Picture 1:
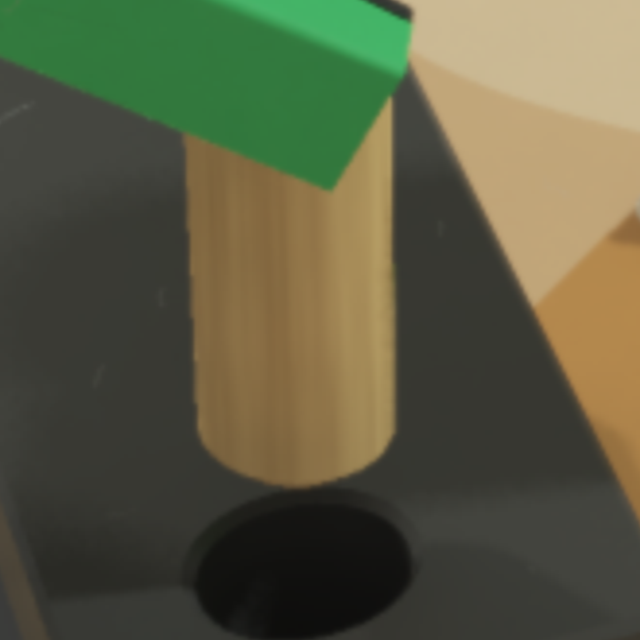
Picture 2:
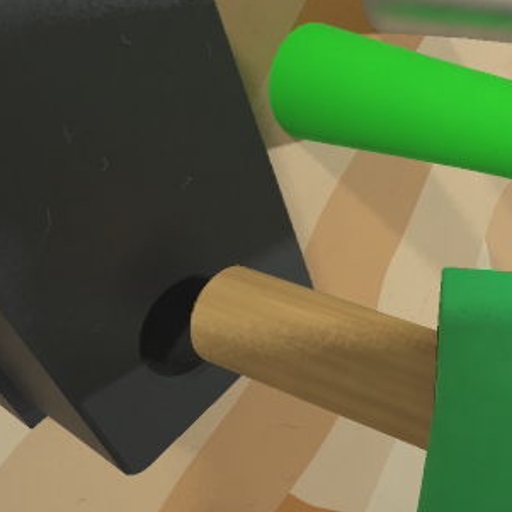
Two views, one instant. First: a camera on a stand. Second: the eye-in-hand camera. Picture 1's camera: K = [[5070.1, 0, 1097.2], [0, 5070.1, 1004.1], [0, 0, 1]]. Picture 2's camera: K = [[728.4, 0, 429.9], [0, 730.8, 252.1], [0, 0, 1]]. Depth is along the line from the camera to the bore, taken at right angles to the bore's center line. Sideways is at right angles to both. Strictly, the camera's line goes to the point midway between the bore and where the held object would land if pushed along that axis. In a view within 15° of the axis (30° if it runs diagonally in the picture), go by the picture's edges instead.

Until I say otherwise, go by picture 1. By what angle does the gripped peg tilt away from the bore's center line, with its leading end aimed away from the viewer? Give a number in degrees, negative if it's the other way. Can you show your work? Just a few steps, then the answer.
If it were straight, the gripped peg would be seen about 53° from end-on
It's seen about 51° from end-on
Its rear end leans 53 - 51 = 2° toward the viewer, so its leading end points away from the viewer
=> 2
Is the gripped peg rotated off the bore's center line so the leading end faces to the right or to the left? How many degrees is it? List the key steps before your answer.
Leading end at (296, 437)
10 mm back along its center line: (292, 301)
If it were straight, that would be at (269, 300)
The difference has a component of 23.0 px to the right
At about 17.42 px/mm, that's 23.0 / 17.42 = 1.3 mm
Its rear end leans asin(1.3 / 10) = 7° that way, so its leading end points to the left
=> Left, 7°
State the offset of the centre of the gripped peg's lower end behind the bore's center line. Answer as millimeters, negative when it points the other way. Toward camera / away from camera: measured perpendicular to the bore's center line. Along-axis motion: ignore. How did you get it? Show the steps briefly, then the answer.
Picture 1: leading end at (296, 437), bore at (301, 563)
Picture 2: leading end at (219, 310), bore at (190, 329)
Let g be the gap along the axis, d the offset away from picture 1's camera, and s the offset to the right in picture 1
s ≈ 1.2 mm
In picture 1 it looks 7.4 mm out along the axis: 0.78 g + 0.62 d = 7.4
In picture 2 it looks 1.8 mm out along the axis: 0.71 g - 0.6 d + 0.37 s = 1.8
Solving: g = 5.8 mm, d = 4.6 mm
=> 4.6
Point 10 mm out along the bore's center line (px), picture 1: (274, 430)
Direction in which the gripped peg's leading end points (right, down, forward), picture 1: [-0.09, 0.71, 0.70]
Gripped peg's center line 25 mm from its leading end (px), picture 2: (406, 379)
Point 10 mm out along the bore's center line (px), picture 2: (245, 359)
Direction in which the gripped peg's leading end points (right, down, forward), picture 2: [-0.88, -0.25, 0.40]
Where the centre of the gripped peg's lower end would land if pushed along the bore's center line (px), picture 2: (188, 294)
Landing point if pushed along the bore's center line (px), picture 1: (311, 512)
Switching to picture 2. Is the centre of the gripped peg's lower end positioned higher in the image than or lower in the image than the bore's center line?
Higher
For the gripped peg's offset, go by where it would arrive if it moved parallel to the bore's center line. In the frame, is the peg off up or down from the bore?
up
